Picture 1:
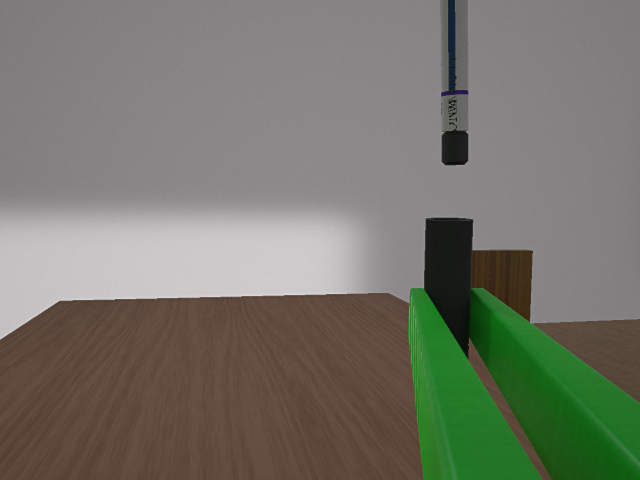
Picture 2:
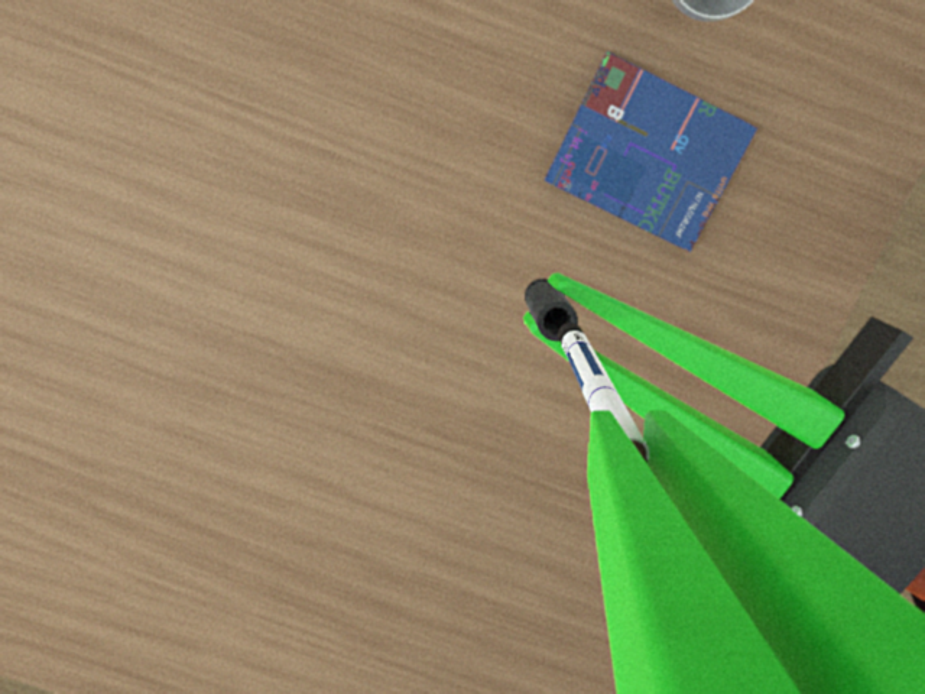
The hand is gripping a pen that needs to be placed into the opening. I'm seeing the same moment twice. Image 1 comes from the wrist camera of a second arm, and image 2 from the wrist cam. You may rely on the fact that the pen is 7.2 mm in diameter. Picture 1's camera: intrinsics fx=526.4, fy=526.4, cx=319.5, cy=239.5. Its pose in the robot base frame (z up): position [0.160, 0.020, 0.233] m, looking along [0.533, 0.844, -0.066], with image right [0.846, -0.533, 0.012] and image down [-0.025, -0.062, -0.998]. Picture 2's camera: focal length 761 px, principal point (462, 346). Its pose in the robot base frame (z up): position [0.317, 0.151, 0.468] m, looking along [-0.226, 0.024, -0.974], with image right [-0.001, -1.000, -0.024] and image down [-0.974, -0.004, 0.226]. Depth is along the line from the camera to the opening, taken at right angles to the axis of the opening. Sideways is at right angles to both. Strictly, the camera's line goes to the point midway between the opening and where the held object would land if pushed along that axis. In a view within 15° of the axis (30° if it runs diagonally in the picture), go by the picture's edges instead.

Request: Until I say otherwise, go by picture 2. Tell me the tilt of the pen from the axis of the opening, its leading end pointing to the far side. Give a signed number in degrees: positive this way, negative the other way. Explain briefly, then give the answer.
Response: If it were straight, the pen would be seen about 17° from end-on
It's seen about 20° from end-on
Its rear end leans 20 - 17 = 3° to the far side, so its leading end points to the near side
So: -3
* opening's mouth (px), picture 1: (449, 219)
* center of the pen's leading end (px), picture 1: (455, 165)
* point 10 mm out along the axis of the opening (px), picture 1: (450, 183)
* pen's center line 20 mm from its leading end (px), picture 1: (454, 90)
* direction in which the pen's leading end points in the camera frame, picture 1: [0.04, 0.99, 0.15]
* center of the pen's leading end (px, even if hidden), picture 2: (569, 333)
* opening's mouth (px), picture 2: (557, 321)
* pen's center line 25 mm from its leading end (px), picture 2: (583, 361)
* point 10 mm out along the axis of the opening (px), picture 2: (562, 329)
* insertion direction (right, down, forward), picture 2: [-0.02, -0.26, 0.96]
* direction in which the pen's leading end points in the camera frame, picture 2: [-0.02, -0.32, 0.95]
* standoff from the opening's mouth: 15.2 mm
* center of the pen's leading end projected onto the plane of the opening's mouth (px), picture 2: (562, 321)
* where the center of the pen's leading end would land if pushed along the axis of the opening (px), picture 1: (453, 219)
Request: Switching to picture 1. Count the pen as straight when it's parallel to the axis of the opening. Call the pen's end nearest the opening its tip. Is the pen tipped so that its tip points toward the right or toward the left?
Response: Its tip points toward the right.
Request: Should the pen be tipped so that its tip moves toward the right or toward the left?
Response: Its tip should move toward the left.
